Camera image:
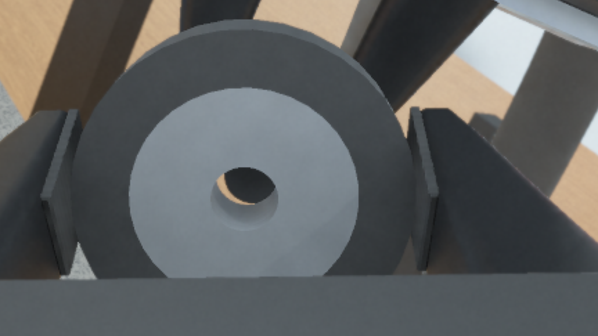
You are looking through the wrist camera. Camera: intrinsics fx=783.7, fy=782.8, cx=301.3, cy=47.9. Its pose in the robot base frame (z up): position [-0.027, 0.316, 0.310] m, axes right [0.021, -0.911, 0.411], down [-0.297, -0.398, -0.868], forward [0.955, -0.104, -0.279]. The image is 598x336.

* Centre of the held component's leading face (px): x=247, y=175
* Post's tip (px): x=252, y=176
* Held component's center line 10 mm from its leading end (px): x=244, y=197
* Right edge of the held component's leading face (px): x=403, y=190
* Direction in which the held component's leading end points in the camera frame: [-0.03, -0.19, 0.98]
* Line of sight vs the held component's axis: 20 degrees
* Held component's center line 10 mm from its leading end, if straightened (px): x=244, y=197
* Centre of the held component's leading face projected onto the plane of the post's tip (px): x=248, y=167

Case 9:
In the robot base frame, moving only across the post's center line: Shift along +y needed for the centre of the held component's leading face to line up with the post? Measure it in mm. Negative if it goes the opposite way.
-1.4

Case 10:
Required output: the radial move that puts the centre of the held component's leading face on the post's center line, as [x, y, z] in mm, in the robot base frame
[-0.1, -1.4, -1.2]

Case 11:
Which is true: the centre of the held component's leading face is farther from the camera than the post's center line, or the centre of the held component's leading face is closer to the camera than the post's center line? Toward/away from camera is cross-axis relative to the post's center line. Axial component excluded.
Closer

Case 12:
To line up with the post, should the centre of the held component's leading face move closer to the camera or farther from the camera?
Farther

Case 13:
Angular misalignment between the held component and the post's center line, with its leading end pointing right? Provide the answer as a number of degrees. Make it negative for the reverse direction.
0

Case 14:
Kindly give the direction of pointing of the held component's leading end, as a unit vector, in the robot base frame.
[0.99, 0.00, -0.12]

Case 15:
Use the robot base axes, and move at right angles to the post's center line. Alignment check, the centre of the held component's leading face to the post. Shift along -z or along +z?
-z

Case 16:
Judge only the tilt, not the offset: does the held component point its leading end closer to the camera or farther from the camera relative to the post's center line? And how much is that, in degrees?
0 degrees
